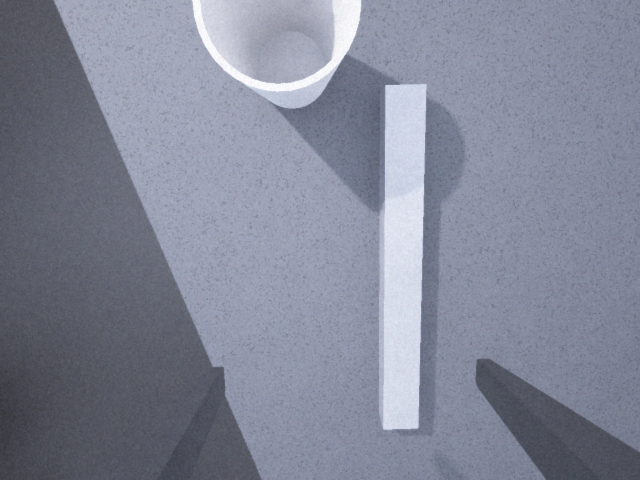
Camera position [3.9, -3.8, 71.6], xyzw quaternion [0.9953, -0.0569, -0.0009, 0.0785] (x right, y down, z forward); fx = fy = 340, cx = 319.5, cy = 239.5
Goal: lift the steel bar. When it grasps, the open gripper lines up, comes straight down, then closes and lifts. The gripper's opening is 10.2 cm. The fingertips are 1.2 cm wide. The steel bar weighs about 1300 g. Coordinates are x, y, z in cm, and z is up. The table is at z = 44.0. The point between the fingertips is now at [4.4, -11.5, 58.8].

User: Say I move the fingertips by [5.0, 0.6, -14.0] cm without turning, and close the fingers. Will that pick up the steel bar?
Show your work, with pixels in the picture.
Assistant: Open fingertips: [331, 267] and [457, 264]
Their height above the table: 0.8 cm
Way in: clear.
The fingers overlap it by 1.3 cm from their tips.
Width at the pads: 2.8 cm
Once gripped, the pads press on it head-on.
Weight: about 1300 g
Center of mass: [399, 267], 0.0 cm horizontally from the middle of where it's gripped
The pads can hold that.
Answer: Yes

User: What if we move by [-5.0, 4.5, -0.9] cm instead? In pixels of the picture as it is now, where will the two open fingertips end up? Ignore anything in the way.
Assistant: [93, 278] and [340, 270]

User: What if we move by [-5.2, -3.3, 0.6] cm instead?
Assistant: [105, 476] and [357, 468]

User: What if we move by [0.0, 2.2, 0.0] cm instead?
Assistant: [216, 327] and [473, 319]

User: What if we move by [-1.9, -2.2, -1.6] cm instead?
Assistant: [201, 407] and [422, 400]

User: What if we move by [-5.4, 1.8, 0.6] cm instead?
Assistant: [72, 357] and [339, 349]

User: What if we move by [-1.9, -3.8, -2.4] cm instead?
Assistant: [211, 425] and [417, 419]

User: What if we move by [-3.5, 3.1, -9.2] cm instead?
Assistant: [203, 263] and [357, 258]

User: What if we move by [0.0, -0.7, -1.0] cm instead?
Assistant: [233, 380] and [466, 373]
